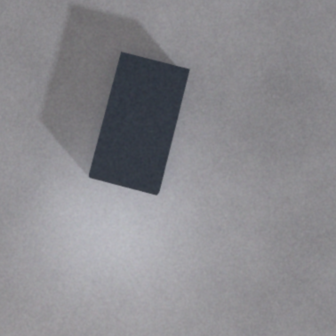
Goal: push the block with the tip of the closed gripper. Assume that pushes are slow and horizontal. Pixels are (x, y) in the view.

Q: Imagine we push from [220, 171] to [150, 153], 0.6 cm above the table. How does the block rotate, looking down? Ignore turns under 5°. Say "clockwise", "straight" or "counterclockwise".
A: clockwise
